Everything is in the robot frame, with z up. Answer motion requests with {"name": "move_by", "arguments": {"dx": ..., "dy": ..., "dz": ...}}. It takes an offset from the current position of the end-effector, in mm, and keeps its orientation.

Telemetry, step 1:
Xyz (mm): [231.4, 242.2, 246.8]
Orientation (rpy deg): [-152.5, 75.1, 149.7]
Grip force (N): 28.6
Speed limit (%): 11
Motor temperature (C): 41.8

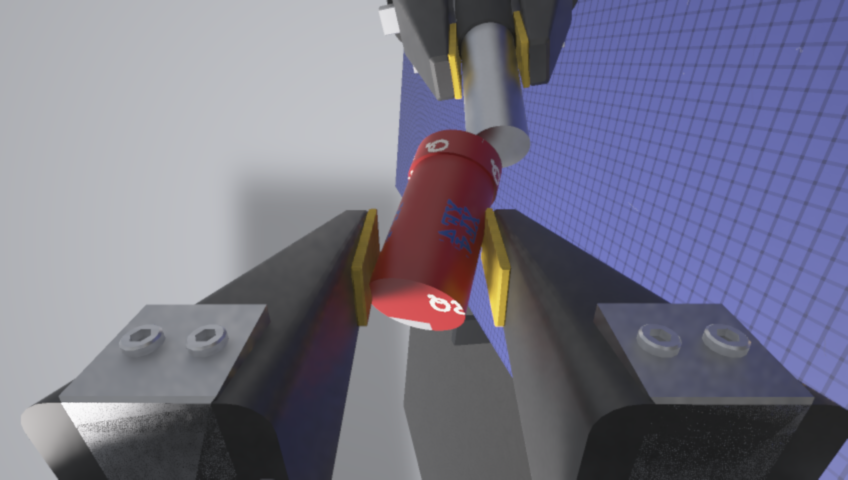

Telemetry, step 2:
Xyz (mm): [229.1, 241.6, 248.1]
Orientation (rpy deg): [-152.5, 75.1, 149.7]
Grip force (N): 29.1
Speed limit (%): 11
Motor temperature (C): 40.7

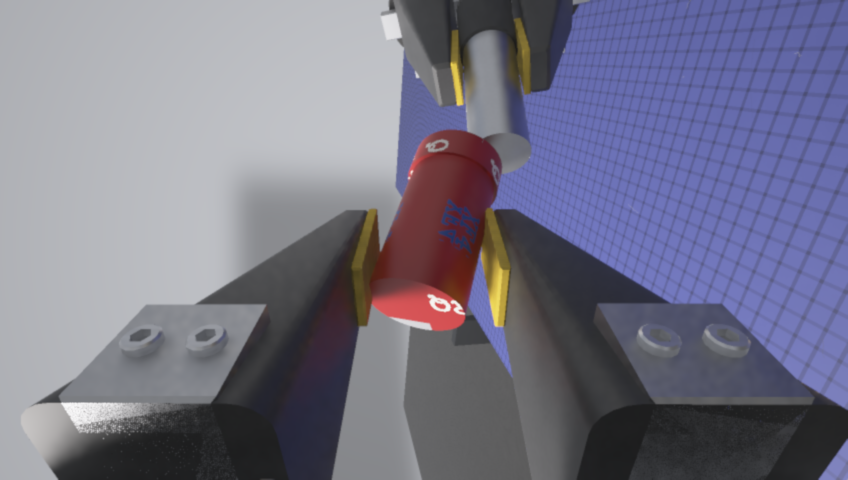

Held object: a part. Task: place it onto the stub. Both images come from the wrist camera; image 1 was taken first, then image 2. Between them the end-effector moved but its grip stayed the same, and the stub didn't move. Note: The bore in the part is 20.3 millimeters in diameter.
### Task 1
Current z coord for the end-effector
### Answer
248.1
